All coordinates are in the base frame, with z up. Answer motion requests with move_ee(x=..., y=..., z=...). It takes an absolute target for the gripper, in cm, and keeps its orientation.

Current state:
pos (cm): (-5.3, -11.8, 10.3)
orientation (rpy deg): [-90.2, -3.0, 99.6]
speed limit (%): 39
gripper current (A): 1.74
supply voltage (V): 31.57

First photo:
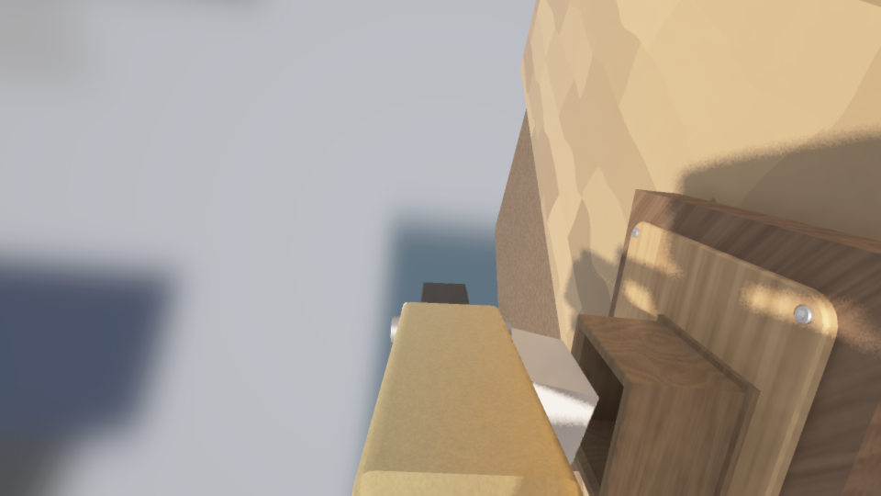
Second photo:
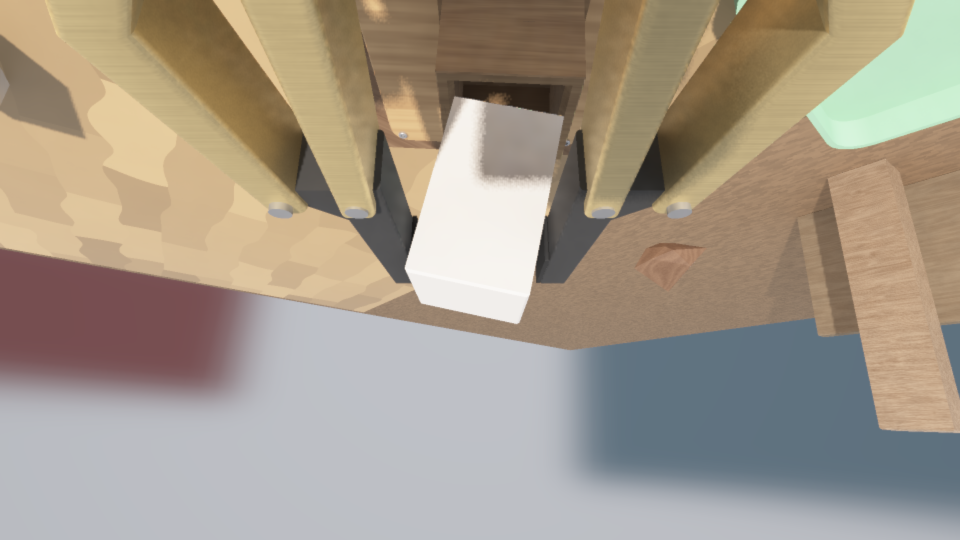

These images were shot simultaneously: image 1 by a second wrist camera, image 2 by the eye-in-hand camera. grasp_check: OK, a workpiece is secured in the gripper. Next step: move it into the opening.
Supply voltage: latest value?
31.57 V
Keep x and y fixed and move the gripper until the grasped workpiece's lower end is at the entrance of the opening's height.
move_ee(x=-5.3, y=-11.8, z=9.4)
